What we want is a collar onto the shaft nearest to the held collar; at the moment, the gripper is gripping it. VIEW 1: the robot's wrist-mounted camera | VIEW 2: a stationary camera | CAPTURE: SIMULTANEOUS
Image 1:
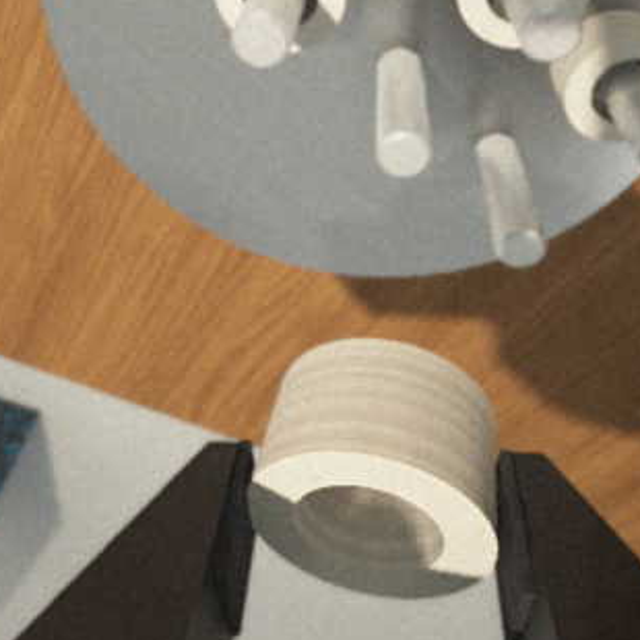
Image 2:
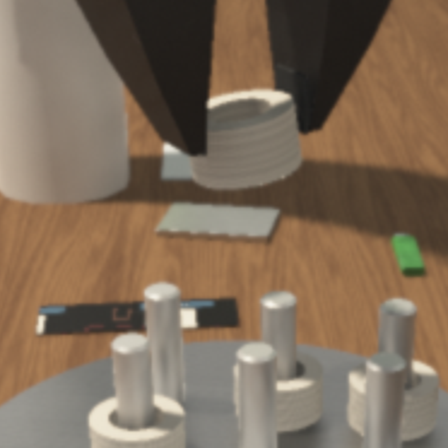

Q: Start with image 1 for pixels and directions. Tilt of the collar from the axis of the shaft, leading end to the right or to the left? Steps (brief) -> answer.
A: Leading end at (385, 413)
10 mm back along its center line: (376, 473)
If it were straight, that would be at (385, 476)
The difference has a component of 9.1 px to the left
At about 6.77 px/mm, that's 9.1 / 6.77 = 1.3 mm
Its rear end leans asin(1.3 / 10) = 7° that way, so its leading end points to the right
So: Right
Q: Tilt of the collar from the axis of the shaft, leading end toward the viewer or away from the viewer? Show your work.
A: Leading end at (385, 413)
10 mm back along its center line: (376, 473)
If it were straight, that would be at (385, 476)
The difference has a component of 2.2 px toward the viewer
At about 3.65 px/mm, that's 2.2 / 3.65 = 0.6 mm
Its rear end leans asin(0.6 / 10) = 3° that way, so its leading end points away from the viewer
So: Away
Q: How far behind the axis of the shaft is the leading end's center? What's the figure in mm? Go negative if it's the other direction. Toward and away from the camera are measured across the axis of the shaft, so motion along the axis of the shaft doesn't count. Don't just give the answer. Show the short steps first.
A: Image 1: leading end at (385, 413), shaft at (404, 157)
Image 2: leading end at (247, 167), shaft at (256, 350)
Let g be the gap along the axis, d the offset away from image 1's camera, and s the offset to the right in image 1
s ≈ -4.9 mm
In image 1 it looks 41.1 mm out along the axis: 0.58 g + 0.81 d + 0.02 s = 41.1
In image 2 it looks 56.6 mm out along the axis: 0.9 g - 0.36 d + 0.25 s = 56.6
Solving: g = 65.8 mm, d = 3.8 mm
So: +3.8
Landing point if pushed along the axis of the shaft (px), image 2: (250, 357)
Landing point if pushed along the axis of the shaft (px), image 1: (384, 168)
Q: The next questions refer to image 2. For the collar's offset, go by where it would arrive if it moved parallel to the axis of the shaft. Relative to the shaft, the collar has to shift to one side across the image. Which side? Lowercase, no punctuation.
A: right
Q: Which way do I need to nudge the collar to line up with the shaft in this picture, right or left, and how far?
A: Right, 2.1 mm
